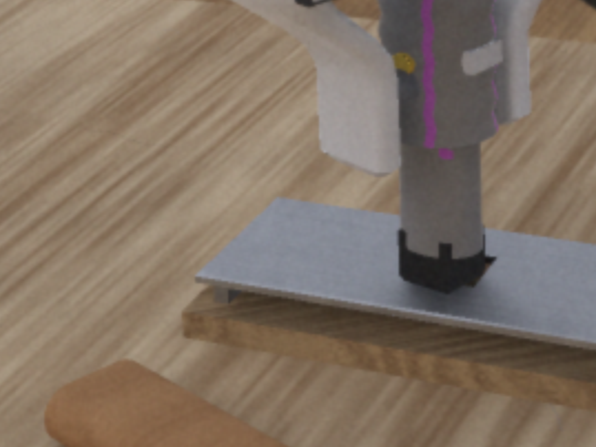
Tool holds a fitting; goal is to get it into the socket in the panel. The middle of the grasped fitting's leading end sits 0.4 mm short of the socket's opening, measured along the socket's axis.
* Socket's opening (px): [453, 267]
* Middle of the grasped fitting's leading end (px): [442, 278]
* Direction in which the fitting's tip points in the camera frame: [0.03, 0.98, 0.18]
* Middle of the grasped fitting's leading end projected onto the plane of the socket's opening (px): [442, 279]
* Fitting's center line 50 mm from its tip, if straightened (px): [433, 22]

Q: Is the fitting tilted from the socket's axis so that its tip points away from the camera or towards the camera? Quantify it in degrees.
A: Towards, 2°

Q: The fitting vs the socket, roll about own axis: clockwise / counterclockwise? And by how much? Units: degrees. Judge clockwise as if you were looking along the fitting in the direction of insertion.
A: Clockwise, 16°

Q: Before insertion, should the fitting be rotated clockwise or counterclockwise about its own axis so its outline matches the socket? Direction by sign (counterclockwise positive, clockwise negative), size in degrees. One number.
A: 16

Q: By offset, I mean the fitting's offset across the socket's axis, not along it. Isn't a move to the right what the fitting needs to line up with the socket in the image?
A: Yes

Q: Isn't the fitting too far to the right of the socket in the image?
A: No

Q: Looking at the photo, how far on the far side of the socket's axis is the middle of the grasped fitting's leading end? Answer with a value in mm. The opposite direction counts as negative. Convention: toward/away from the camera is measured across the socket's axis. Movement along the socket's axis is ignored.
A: -5.2
